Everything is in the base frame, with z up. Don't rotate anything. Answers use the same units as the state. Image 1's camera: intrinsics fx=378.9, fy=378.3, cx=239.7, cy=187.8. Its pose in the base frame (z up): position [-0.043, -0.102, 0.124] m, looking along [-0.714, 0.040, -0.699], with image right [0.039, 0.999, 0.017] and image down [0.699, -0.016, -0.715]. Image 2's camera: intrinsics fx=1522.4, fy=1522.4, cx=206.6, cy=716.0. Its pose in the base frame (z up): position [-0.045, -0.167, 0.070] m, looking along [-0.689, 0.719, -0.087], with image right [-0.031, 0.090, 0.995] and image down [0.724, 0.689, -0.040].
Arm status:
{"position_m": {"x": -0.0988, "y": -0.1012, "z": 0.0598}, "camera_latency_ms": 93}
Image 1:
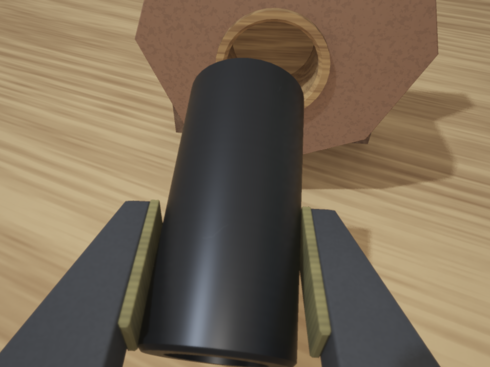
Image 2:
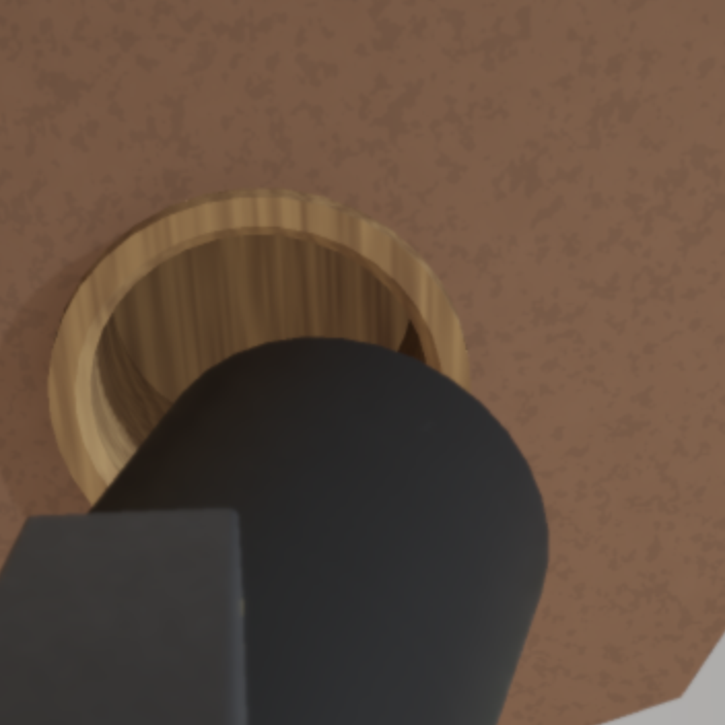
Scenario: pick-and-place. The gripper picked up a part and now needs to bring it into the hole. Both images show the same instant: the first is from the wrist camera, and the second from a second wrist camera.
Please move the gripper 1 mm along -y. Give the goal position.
{"x": -0.0988, "y": -0.1022, "z": 0.0598}

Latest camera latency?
93 ms
